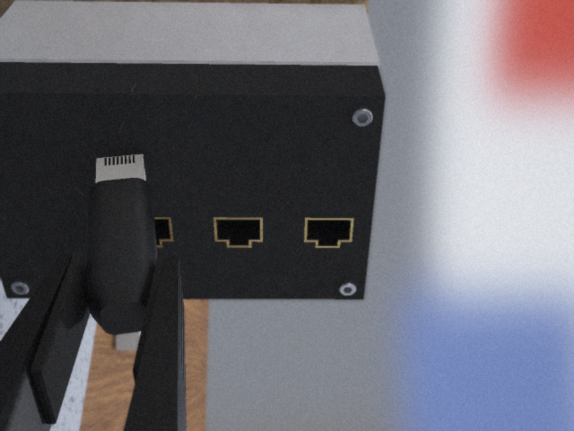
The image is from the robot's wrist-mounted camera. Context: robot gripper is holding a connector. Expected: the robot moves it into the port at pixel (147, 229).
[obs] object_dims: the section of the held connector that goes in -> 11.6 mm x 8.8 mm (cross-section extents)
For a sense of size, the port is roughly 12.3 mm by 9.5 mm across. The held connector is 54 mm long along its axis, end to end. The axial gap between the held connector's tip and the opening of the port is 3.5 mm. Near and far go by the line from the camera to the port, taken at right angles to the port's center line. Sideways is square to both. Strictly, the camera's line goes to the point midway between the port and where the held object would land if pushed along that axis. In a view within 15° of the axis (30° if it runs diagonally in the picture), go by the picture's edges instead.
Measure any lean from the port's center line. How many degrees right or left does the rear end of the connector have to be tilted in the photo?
11° left.
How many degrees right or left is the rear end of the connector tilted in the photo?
11° right.
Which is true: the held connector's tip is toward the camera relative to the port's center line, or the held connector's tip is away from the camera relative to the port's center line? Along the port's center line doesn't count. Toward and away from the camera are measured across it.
toward
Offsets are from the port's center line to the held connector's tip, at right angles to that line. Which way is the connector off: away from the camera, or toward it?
toward
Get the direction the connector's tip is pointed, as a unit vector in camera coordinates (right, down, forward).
[-0.20, -0.61, 0.77]
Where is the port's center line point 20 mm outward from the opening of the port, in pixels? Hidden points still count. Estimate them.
[136, 277]
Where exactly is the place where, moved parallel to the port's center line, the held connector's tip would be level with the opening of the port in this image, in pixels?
[123, 158]
